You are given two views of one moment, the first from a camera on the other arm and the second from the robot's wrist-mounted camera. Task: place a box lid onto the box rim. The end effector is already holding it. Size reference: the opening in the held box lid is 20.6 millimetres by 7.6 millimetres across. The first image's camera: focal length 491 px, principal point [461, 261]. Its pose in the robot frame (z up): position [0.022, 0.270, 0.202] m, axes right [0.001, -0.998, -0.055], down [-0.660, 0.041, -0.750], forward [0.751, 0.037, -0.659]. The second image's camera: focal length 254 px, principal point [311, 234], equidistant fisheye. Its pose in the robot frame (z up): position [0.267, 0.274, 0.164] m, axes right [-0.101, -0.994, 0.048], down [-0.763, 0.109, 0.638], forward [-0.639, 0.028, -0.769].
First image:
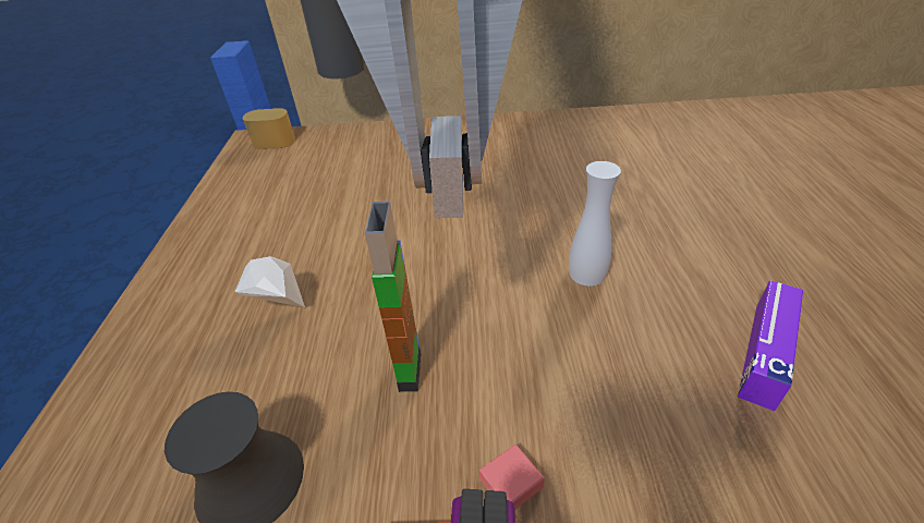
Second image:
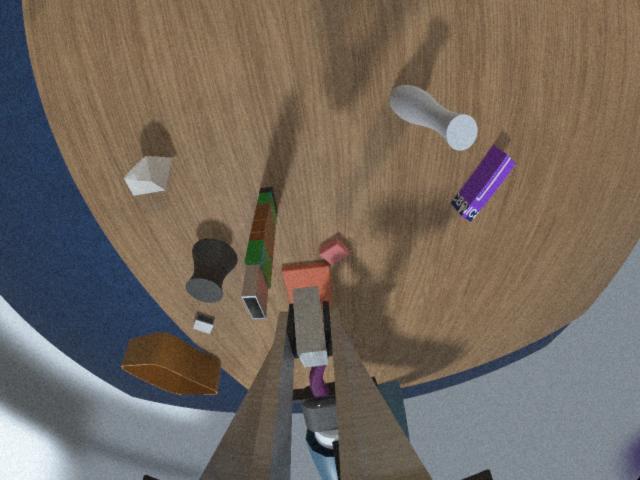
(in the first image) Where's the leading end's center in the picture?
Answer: [449, 196]
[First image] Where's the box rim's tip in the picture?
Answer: [377, 216]
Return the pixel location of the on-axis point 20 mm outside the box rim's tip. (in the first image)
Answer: [368, 169]
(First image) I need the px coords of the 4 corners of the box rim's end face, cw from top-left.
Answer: [372, 201], [390, 200], [383, 232], [364, 233]
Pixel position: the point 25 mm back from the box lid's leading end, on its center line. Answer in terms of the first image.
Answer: [446, 140]
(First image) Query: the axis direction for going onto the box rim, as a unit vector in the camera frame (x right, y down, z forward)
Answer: [0.06, 0.75, 0.66]
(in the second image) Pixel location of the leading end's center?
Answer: [308, 300]
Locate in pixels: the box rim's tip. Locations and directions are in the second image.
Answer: [254, 308]
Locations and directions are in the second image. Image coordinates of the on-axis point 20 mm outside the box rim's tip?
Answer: [250, 346]
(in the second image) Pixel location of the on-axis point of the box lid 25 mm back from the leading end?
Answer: [313, 355]
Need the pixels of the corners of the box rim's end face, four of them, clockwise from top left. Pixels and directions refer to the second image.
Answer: [241, 296], [255, 295], [266, 318], [253, 319]
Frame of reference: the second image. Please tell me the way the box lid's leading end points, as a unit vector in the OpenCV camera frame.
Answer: [-0.09, -0.73, 0.67]
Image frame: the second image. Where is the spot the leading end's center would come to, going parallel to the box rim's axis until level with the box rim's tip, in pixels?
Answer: [307, 295]
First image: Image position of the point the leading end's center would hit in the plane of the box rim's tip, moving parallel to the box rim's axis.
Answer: [449, 202]
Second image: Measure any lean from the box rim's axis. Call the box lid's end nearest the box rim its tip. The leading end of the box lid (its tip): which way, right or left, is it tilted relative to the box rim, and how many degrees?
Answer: Left, 4°
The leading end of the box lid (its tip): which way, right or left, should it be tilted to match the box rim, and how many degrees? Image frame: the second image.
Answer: Right, 4°
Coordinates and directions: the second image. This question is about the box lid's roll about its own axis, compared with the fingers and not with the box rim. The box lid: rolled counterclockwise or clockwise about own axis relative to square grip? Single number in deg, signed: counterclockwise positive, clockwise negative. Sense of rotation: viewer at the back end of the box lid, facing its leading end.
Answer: 0
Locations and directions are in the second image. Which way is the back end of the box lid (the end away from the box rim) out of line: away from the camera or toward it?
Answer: Away from the camera
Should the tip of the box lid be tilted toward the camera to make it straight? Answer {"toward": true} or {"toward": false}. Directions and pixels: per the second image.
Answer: {"toward": false}
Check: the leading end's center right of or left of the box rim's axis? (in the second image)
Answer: right
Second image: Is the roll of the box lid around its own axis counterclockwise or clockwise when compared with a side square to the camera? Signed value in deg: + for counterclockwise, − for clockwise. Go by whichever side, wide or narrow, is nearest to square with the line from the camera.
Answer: 3
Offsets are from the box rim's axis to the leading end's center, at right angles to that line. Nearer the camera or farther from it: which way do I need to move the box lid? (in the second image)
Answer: Farther from it.
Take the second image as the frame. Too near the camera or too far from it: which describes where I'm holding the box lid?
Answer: Too near the camera.
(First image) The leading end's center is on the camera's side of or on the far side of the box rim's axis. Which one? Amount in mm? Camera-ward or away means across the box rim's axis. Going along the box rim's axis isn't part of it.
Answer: far side, 3 mm
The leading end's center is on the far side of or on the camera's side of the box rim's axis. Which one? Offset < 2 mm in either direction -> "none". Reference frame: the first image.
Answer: far side
